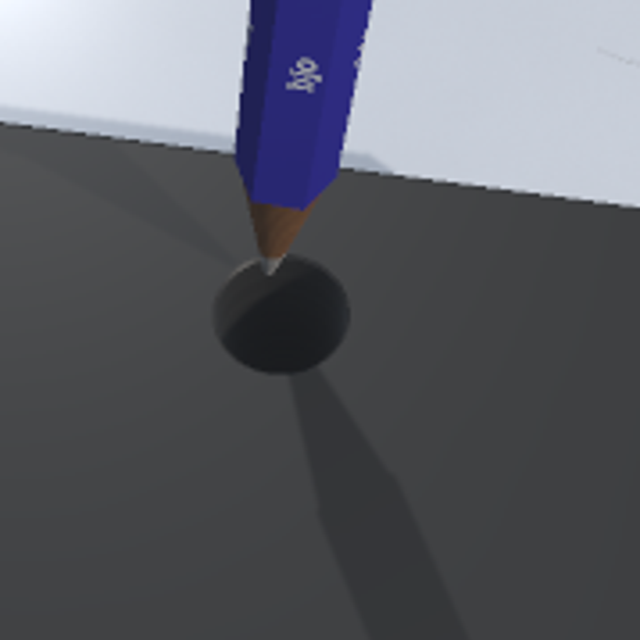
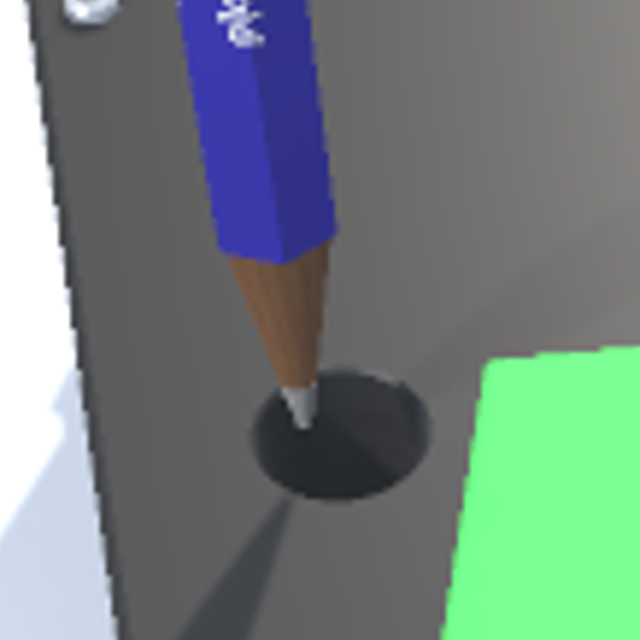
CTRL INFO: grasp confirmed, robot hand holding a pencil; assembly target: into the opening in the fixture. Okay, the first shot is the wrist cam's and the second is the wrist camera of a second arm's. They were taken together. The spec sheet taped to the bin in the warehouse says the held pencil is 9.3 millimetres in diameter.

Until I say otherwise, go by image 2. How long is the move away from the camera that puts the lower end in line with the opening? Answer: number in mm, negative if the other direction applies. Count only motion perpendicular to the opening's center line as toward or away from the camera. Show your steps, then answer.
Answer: Image 2: lower end at (304, 425), opening at (341, 433)
Image 1: lower end at (269, 271), opening at (281, 313)
Let g be the gap along the axis, d the offset away from image 2's camera, and s the offset to the right in image 2
s ≈ -2.6 mm
In image 2 it looks 0.9 mm out along the axis: 0.67 g + 0.74 d + 0.01 s = 0.9
In image 1 it looks -1.1 mm across the axis (right is positive): 0.97 d - 0.25 s = -1.1
Solving: g = 3.4 mm, d = -1.8 mm
Answer: 1.8
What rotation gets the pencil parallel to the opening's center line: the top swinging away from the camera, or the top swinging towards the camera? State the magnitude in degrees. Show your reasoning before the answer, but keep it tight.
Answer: Lower end at (304, 425)
30 mm back along its center line: (255, 91)
If it were straight, that would be at (266, 116)
The difference has a component of 27.8 px away from the camera
At about 10.19 px/mm, that's 27.8 / 10.19 = 2.7 mm
Its top leans asin(2.7 / 30) = 5° that way, so its lower end points towards the camera
Answer: 5 deg towards
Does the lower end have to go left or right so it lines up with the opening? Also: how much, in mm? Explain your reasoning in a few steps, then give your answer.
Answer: Lower end at (304, 425), opening at (341, 433)
Gap along the axis ≈ 3.3 mm
Pushed straight in, it lands at (308, 454)
Its miss has a component of 35.2 px left
Scale that way ≈ 13.63 px/mm
Offset = 35.2 / 13.63 = 2.6 mm
Answer: 2.6 mm right
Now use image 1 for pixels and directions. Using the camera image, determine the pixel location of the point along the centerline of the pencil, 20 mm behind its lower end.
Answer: (286, 161)
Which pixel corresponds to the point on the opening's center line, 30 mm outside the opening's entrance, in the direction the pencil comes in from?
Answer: (276, 146)
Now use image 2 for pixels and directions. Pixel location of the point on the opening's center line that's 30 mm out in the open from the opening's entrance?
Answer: (308, 132)
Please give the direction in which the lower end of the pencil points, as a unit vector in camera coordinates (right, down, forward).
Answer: [0.00, 0.71, 0.70]
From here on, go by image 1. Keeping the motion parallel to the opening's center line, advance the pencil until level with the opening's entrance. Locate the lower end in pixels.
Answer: (269, 287)
